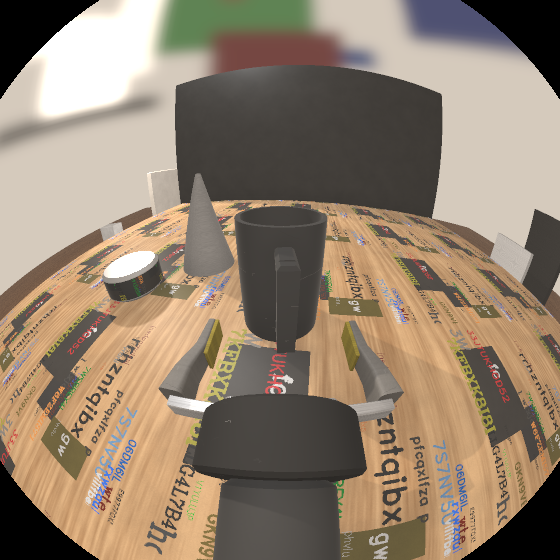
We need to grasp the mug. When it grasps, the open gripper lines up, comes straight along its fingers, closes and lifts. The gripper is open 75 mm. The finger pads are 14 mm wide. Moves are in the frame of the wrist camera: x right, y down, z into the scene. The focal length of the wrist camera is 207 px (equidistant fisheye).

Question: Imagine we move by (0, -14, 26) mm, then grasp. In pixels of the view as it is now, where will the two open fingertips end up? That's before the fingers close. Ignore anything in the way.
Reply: (230, 300) and (333, 302)

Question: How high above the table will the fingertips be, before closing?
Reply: 42 mm

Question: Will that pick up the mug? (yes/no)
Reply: yes

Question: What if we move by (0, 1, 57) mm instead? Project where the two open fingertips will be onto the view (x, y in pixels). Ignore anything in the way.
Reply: (239, 314) and (323, 315)

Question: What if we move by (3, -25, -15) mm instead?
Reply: (218, 288) and (358, 290)

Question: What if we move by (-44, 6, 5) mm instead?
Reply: (165, 330) and (271, 338)

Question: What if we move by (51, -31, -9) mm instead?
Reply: (306, 277) and (420, 279)
